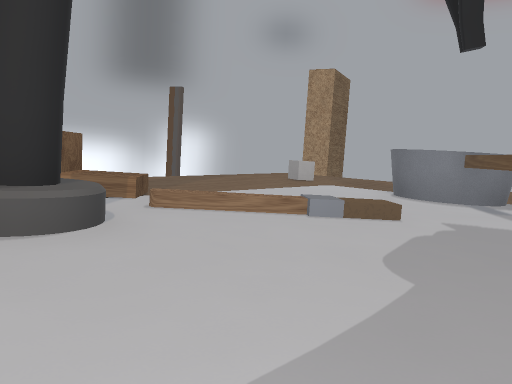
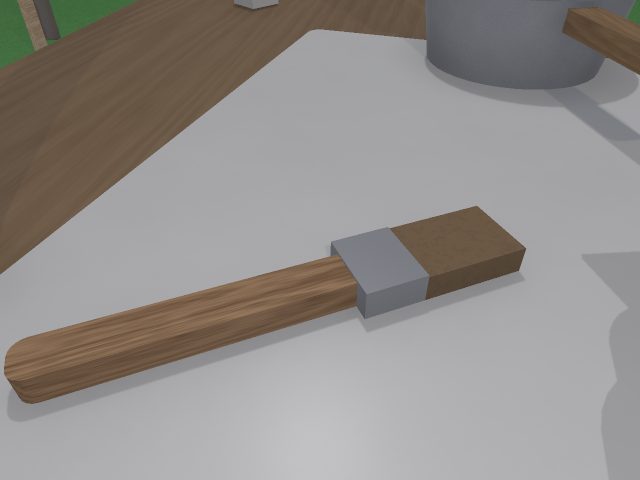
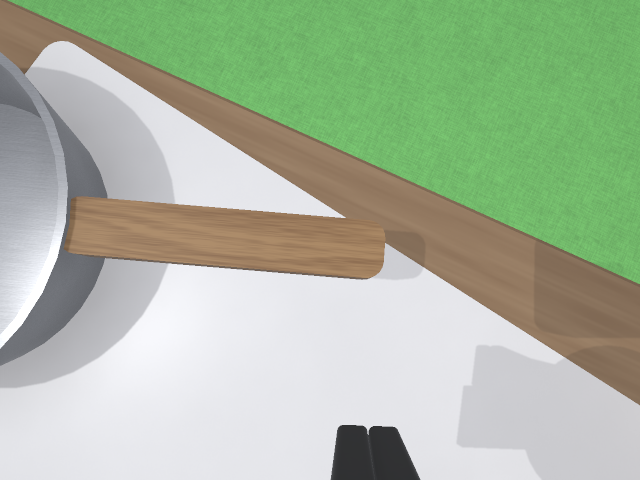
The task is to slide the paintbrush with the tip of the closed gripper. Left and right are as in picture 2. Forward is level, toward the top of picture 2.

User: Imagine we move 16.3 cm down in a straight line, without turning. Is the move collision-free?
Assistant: No
